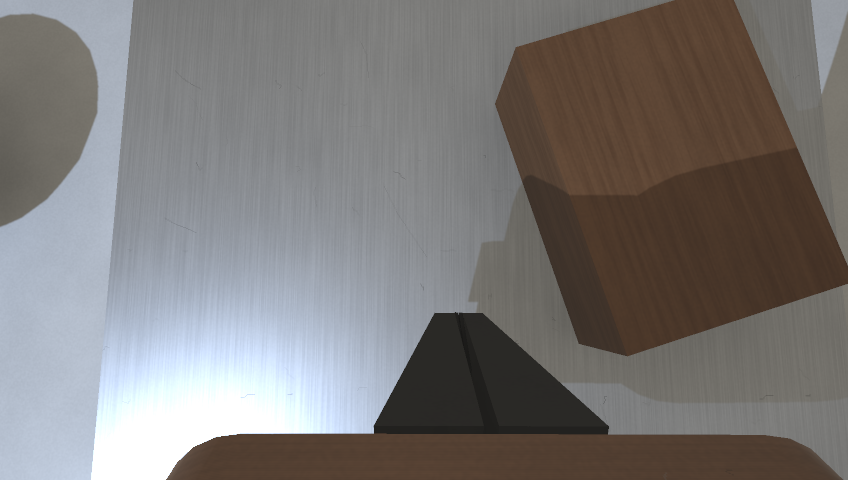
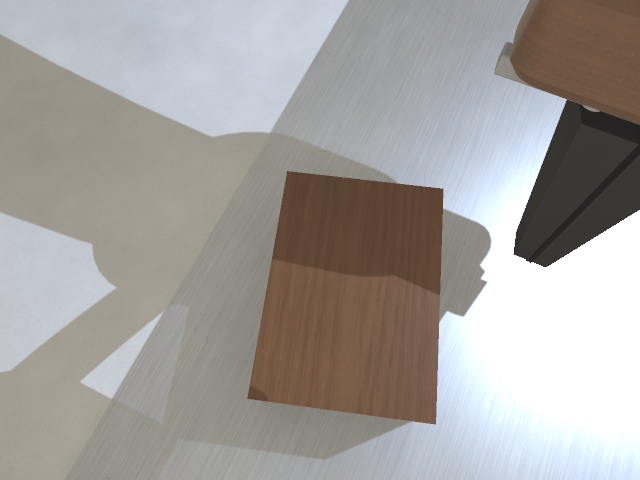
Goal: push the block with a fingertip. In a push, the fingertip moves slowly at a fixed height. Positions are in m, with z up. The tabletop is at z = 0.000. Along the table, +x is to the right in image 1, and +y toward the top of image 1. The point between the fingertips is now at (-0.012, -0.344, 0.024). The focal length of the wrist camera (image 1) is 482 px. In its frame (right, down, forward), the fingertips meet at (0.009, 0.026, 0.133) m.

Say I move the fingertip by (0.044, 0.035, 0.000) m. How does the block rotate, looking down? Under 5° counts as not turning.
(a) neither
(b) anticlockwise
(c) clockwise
a
